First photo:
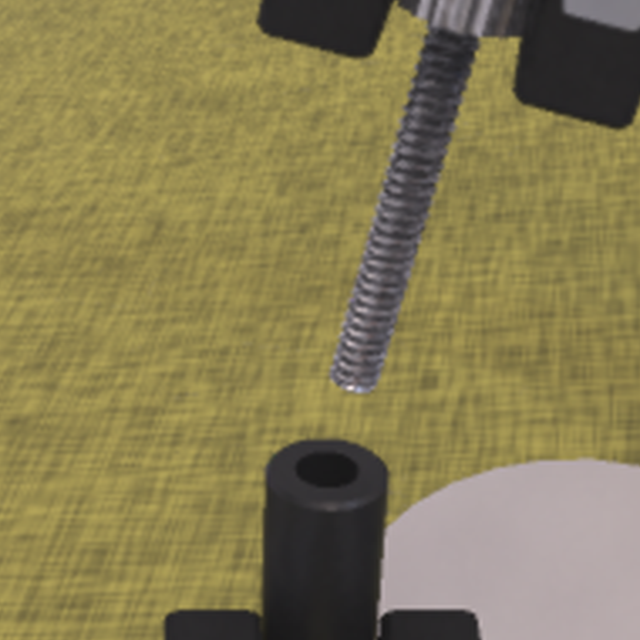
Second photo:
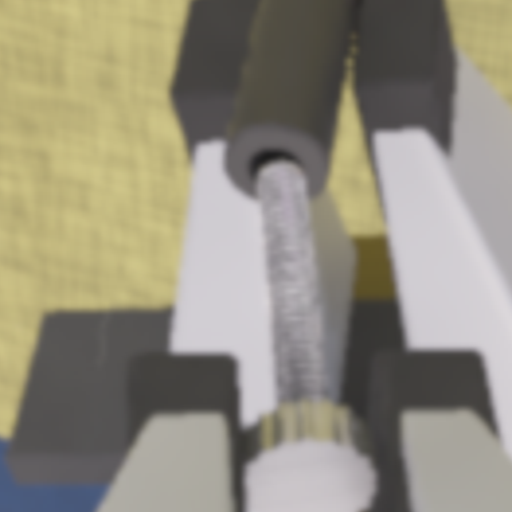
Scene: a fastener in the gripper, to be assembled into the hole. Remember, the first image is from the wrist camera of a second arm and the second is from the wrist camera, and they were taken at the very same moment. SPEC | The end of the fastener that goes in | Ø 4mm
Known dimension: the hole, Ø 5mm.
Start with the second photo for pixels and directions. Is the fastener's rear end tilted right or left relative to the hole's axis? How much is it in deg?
Right, 10°
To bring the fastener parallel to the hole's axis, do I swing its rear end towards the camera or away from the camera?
Away
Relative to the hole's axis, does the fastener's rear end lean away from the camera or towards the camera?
Towards
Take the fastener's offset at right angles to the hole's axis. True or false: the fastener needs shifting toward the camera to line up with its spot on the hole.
False
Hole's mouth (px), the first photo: (327, 469)
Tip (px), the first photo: (352, 380)
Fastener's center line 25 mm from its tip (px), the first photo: (440, 78)
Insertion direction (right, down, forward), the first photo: [0.00, 0.84, 0.55]
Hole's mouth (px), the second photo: (275, 169)
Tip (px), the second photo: (280, 179)
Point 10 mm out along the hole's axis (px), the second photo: (259, 247)
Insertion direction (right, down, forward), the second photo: [0.19, -0.64, 0.74]
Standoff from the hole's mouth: 5.8 mm
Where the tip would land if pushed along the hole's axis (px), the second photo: (289, 135)
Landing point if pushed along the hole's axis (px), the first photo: (348, 442)
